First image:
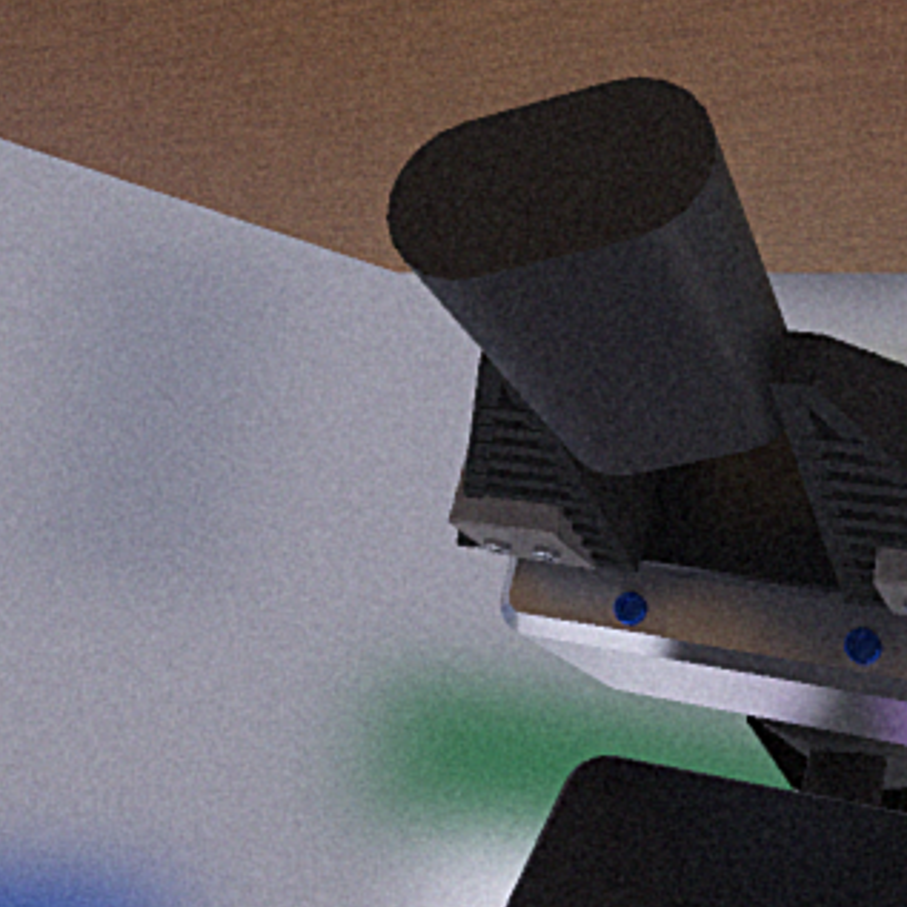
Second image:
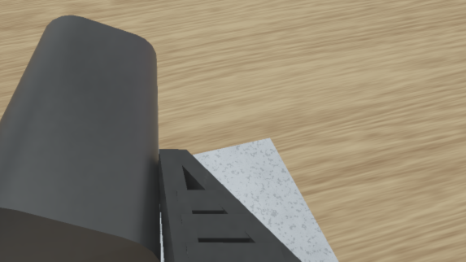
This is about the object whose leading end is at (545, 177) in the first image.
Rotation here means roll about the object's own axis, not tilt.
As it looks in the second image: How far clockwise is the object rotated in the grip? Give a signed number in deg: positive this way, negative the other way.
19.3
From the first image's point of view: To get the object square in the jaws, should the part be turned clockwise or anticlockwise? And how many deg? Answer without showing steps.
Clockwise, 19.3°
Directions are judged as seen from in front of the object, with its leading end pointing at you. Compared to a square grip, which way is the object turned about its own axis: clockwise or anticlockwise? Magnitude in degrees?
Anticlockwise, 19.3°
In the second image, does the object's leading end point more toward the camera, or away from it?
Away
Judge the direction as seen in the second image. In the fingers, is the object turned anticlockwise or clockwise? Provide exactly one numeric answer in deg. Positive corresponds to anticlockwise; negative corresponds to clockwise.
-19.3
